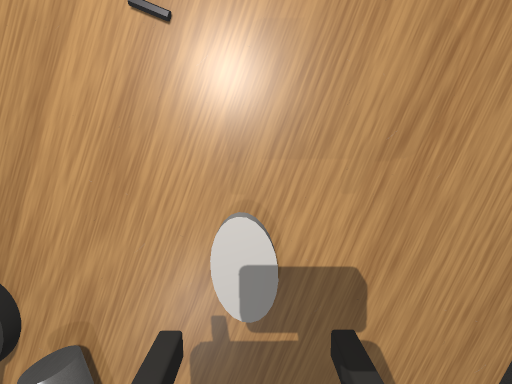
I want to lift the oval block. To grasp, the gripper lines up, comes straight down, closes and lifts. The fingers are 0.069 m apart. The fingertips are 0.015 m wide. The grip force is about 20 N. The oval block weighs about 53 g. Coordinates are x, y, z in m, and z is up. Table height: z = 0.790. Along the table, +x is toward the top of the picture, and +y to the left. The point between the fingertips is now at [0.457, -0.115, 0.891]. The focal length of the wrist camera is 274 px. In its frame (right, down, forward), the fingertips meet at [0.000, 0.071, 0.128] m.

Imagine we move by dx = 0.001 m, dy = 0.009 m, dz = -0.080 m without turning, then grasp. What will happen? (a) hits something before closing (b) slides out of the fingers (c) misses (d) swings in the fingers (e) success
c

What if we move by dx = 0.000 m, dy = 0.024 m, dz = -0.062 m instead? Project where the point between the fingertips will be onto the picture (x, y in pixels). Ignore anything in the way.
[222, 282]

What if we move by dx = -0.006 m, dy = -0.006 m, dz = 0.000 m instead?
[269, 355]

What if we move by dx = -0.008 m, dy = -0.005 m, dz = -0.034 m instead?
[265, 316]

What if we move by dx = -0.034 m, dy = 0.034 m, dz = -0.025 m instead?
[197, 368]

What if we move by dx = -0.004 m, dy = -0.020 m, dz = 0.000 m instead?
[300, 350]

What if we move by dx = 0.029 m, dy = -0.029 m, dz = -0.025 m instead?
[310, 262]
